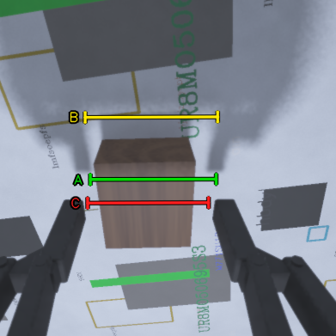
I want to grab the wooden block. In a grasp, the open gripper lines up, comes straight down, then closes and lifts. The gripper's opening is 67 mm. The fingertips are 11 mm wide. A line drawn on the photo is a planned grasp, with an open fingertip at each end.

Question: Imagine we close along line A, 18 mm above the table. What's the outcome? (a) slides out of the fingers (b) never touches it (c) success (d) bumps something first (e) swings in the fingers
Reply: c
